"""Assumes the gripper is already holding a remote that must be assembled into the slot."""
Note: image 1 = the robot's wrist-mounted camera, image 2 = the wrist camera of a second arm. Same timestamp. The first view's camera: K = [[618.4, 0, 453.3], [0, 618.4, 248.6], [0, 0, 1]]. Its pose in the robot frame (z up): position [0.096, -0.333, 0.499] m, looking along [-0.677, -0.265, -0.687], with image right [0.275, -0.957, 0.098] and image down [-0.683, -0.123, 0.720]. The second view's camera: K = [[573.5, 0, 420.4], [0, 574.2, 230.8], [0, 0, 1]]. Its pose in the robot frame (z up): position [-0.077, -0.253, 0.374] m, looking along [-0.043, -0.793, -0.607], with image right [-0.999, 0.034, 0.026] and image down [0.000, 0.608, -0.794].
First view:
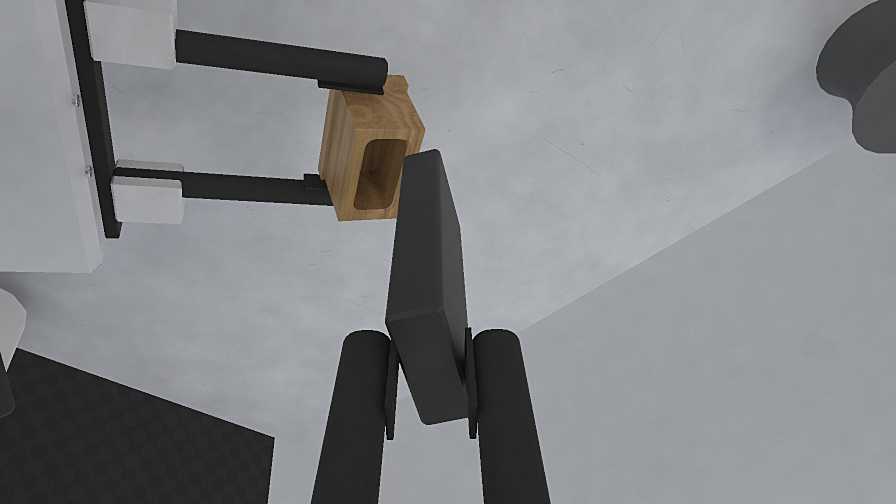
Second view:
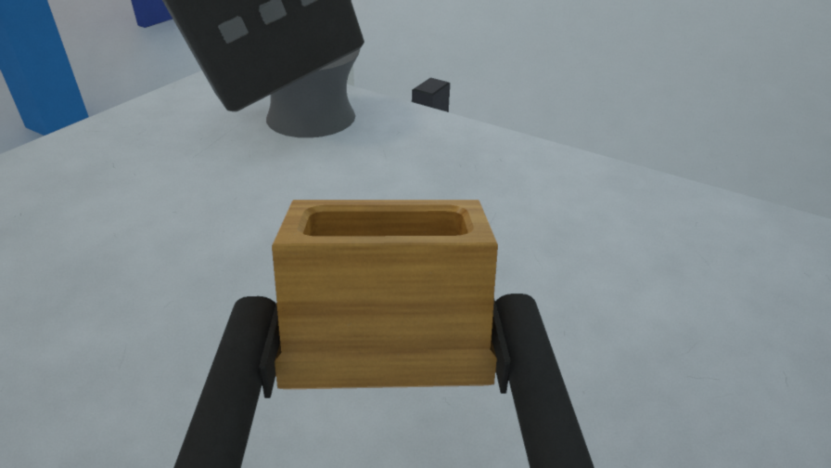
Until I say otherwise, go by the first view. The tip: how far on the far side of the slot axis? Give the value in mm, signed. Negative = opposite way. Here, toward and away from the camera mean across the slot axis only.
-16

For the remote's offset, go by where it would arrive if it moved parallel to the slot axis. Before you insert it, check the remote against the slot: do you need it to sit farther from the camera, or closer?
Farther

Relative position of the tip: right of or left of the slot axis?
right

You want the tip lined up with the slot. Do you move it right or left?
left

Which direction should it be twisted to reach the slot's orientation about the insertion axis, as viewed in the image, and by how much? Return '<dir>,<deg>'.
clockwise,26

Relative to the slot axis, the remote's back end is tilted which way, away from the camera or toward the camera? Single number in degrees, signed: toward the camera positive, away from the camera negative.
25

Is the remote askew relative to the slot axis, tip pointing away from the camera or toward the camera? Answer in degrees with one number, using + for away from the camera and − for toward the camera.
25

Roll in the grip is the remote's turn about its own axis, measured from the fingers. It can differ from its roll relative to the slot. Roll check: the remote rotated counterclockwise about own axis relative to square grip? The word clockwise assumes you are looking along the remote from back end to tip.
yes

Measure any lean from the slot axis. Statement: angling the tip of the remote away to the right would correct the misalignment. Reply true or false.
false

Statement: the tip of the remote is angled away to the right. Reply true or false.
true

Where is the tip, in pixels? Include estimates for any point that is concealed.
(432, 194)

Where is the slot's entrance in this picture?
(380, 178)

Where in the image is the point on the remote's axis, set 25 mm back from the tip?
(432, 224)

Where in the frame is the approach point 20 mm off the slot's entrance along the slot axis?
(393, 209)

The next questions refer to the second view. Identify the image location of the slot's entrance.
(386, 219)

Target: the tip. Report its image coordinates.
(291, 70)

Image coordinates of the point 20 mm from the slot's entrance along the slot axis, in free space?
(385, 141)

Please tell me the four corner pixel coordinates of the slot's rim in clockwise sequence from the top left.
(310, 206), (461, 206), (470, 233), (300, 234)

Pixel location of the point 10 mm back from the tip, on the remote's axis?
(274, 31)

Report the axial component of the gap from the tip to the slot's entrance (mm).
35 mm

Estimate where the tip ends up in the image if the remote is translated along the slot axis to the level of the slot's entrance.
(300, 209)

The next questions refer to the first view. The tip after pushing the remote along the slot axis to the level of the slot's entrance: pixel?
(406, 136)
